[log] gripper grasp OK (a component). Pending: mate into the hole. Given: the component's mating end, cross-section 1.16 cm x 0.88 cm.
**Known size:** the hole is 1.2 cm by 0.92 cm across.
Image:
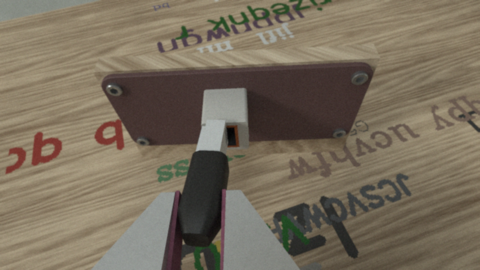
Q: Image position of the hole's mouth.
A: (226, 137)

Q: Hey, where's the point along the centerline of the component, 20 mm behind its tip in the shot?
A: (209, 175)

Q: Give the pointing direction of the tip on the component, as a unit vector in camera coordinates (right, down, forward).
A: [0.09, -0.72, 0.69]

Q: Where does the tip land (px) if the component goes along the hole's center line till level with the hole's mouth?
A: (218, 128)

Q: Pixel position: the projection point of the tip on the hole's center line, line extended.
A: (226, 139)

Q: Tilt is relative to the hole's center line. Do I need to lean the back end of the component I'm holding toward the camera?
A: No.

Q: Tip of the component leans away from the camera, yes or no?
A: Yes

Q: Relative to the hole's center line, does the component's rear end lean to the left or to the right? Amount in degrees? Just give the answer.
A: 7 deg left

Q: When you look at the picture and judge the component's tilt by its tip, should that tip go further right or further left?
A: The tip should go further left.

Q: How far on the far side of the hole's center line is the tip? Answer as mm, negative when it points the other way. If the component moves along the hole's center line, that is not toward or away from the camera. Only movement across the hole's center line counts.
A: -5.3

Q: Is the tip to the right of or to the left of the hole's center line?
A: left

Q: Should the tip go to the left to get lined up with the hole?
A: no
